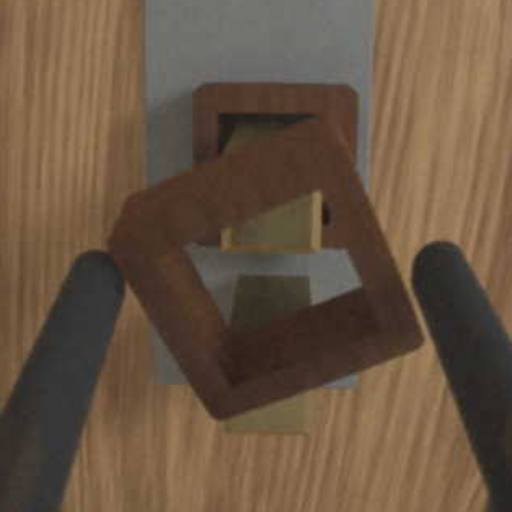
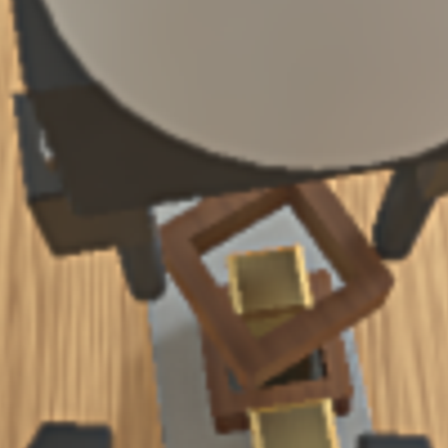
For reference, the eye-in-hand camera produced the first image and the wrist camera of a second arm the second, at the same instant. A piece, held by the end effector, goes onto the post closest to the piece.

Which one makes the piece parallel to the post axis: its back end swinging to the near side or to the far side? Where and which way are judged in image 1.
Near side
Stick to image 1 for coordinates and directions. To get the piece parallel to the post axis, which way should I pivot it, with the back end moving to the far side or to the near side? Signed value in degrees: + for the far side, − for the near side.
-8.9
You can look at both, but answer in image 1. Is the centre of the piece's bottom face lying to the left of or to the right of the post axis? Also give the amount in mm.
Right, 0.5 mm
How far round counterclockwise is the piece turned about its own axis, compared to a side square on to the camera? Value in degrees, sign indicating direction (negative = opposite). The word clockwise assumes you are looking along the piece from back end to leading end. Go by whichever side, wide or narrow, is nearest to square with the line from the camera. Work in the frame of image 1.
22.1
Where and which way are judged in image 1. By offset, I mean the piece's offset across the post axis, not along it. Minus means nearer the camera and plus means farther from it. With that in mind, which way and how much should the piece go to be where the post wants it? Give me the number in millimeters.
-6.0 mm
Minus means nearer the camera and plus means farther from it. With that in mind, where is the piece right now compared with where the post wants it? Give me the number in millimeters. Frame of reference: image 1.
+6.0 mm
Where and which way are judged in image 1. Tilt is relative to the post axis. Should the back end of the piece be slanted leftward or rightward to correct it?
It should be slanted leftward.
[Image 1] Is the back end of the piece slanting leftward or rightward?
It slants rightward.
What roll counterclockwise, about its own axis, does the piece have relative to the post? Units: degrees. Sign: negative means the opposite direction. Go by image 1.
24.6
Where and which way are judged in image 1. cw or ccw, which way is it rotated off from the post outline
ccw
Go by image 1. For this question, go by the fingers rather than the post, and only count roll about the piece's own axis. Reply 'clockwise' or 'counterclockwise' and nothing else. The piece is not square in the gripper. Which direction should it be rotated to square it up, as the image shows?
clockwise
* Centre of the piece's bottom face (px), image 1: (270, 250)
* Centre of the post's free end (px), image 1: (271, 207)
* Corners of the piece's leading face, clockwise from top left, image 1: (120, 199), (331, 108), (409, 296), (218, 369)
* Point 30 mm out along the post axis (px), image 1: (267, 250)
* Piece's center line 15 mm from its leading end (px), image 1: (271, 287)
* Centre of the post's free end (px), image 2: (268, 279)
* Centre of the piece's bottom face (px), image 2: (271, 280)
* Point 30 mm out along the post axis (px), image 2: (265, 225)
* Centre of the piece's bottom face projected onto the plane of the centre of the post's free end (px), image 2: (272, 298)
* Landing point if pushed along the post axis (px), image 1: (271, 234)
